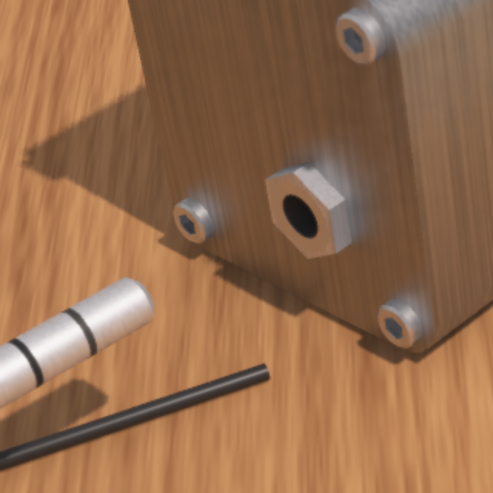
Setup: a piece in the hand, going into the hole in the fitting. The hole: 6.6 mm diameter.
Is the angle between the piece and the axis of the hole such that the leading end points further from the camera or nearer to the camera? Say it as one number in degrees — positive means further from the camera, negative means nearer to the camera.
-4.6
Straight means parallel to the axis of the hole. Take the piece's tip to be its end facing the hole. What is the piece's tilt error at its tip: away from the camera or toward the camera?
The tip is off by 4.6° toward the camera.
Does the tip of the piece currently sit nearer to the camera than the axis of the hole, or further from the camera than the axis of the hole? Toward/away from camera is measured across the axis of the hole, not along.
Nearer
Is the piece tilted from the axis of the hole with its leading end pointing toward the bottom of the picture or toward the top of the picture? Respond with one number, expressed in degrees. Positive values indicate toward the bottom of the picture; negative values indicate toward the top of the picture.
+3.1
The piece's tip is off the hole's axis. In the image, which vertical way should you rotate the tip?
Up
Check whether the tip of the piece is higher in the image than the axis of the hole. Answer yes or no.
Yes
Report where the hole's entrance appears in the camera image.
(300, 216)
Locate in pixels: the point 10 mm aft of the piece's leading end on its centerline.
(74, 335)
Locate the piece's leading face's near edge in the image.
(148, 292)
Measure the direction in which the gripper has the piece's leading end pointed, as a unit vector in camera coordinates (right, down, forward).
[0.69, -0.47, 0.54]
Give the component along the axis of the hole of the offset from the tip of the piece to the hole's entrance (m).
0.0262
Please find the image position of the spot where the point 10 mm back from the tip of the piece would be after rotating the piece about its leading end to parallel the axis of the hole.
(78, 338)
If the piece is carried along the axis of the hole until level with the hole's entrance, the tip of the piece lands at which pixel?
(297, 197)
